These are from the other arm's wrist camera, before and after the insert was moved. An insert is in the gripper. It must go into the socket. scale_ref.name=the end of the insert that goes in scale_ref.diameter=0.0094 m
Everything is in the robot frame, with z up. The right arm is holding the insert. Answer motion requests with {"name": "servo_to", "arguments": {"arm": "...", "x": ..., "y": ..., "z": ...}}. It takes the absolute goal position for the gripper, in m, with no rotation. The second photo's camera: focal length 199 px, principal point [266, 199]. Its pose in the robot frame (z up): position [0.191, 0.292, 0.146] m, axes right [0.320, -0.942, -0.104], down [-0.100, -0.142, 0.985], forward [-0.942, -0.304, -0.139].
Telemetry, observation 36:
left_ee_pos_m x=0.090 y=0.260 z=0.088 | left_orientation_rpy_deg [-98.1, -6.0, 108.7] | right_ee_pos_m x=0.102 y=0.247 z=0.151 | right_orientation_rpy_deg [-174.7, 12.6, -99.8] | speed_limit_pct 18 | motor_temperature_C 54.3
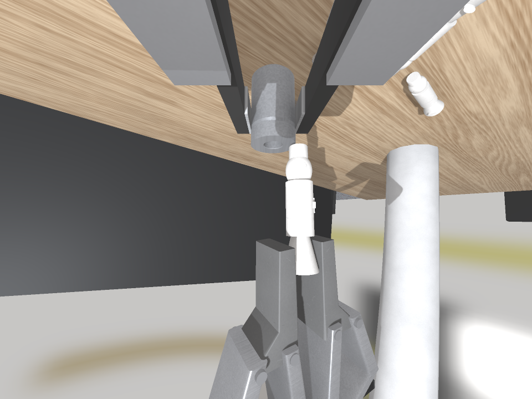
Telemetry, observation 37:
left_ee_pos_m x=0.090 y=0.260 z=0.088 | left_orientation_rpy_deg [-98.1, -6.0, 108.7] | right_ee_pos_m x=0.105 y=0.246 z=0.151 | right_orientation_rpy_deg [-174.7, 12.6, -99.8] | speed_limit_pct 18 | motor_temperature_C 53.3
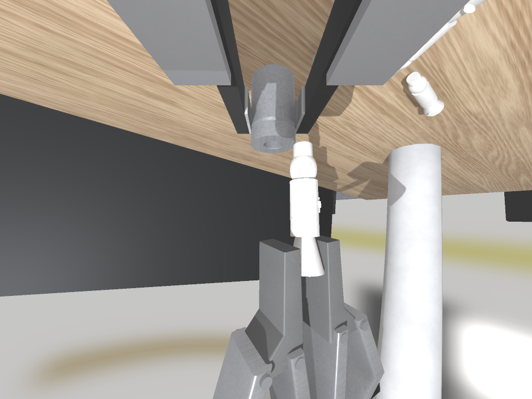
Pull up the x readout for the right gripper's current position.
0.105 m
